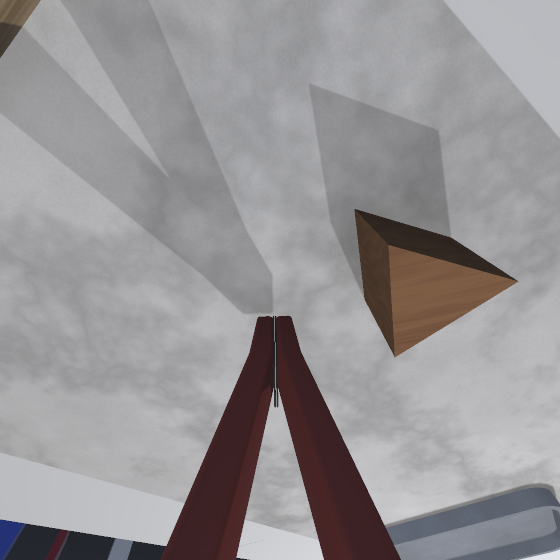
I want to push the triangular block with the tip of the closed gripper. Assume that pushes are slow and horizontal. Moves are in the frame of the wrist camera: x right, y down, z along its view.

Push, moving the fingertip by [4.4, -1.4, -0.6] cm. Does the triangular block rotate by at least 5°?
Yes.

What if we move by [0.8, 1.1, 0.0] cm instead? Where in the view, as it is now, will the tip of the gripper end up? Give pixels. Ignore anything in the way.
[293, 361]

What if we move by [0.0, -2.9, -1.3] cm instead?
[274, 264]

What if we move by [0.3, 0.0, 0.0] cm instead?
[281, 336]

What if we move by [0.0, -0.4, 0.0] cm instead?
[274, 325]

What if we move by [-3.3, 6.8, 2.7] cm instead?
[211, 458]
